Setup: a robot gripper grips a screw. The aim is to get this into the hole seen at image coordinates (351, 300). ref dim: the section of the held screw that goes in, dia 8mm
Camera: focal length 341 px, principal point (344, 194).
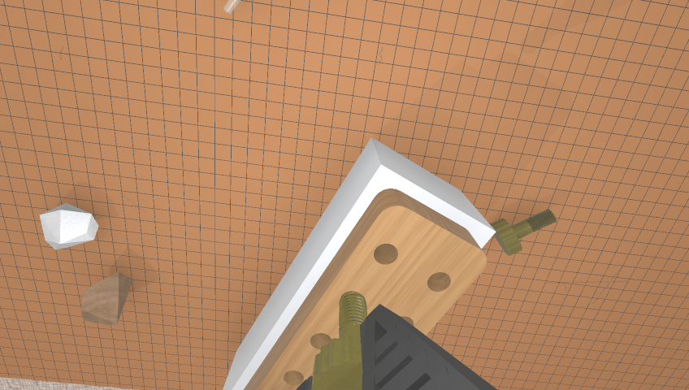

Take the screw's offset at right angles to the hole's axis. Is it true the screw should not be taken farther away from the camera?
No

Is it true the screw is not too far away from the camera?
Yes

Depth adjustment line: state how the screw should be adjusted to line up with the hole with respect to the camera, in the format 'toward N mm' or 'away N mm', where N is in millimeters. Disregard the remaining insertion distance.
away 21.9 mm
